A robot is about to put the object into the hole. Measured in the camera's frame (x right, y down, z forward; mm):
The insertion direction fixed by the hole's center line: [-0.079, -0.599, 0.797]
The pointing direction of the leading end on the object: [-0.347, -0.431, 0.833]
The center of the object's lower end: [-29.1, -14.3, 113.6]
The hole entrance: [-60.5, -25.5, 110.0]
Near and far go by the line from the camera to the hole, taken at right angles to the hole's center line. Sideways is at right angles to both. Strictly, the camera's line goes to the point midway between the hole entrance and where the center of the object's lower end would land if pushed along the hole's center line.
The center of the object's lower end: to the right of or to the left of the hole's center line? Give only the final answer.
Right
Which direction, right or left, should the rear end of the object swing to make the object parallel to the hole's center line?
Left
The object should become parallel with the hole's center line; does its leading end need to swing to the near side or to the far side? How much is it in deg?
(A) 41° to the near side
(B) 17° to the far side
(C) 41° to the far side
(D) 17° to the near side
D
